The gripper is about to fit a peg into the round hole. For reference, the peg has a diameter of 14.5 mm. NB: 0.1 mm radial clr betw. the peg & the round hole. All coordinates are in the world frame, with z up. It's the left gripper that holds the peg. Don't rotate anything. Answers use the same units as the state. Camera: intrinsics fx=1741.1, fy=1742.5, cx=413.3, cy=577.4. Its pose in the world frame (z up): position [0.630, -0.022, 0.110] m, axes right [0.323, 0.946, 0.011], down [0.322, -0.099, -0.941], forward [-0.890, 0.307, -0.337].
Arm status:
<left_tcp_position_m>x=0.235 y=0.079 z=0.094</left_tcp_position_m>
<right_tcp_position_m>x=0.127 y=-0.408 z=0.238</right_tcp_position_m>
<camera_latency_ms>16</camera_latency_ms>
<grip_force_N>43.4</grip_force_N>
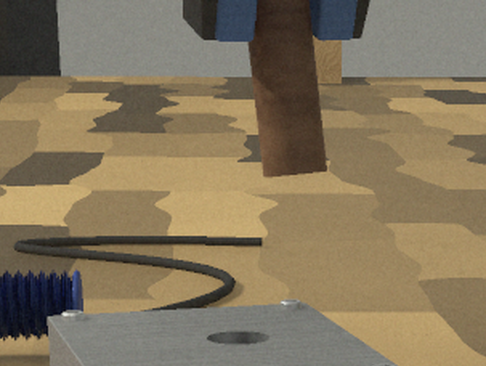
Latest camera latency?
16 ms
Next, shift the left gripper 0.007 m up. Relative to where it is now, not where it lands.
x=0.000 y=0.000 z=0.007
